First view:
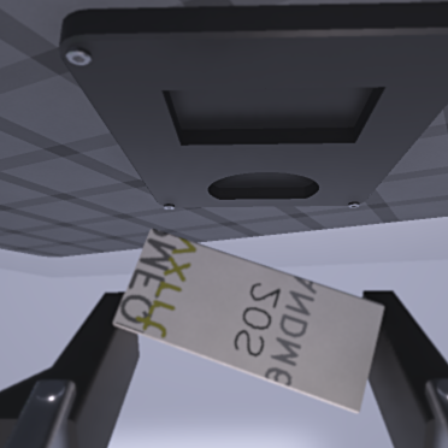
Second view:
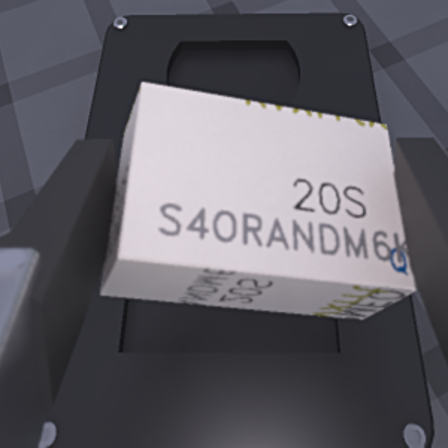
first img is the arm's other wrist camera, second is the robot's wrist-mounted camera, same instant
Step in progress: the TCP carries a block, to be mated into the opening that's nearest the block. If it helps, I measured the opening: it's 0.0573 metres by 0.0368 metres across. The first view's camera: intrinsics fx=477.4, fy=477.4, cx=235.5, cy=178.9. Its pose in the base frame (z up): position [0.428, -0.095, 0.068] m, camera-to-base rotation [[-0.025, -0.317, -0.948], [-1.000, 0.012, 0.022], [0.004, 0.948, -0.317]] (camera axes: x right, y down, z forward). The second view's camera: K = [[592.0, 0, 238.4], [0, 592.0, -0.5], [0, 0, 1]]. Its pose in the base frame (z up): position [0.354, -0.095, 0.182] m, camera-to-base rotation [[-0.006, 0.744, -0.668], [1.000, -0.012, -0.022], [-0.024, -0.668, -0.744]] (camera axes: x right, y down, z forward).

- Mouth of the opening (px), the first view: [270, 120]
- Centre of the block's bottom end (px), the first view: [262, 275]
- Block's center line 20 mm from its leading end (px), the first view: [237, 353]
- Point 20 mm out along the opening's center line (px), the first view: [272, 185]
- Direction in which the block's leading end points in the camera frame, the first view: [0.32, -0.90, 0.30]
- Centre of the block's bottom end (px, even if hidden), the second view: [237, 223]
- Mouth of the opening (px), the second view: [230, 277]
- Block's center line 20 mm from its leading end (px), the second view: [268, 186]
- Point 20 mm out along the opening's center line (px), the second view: [227, 252]
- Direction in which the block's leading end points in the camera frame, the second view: [-0.30, 0.63, 0.72]
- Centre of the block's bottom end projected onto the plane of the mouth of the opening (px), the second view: [242, 286]
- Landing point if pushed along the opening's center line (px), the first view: [258, 116]
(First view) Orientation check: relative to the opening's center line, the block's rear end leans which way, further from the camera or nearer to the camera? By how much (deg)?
Nearer, 1°
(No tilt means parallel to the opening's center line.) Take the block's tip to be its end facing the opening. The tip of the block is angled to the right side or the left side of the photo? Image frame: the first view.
It is angled to the right side.
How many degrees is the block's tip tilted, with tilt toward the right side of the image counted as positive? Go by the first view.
19°
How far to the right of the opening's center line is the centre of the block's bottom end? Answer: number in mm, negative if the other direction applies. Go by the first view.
-3
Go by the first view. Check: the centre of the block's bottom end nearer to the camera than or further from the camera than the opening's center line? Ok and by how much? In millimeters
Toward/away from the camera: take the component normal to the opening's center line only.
Nearer, 3 mm
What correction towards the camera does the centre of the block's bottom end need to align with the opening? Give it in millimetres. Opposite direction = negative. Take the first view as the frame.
-3
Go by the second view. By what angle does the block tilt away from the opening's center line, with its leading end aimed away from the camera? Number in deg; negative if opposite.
+3
